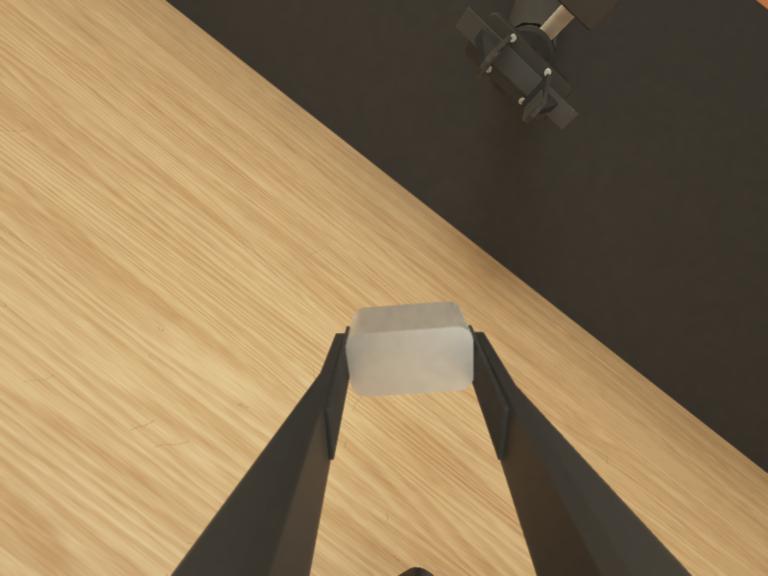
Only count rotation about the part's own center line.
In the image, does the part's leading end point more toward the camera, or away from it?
Away
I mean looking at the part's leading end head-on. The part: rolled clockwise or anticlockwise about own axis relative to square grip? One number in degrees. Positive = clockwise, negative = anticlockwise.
+4
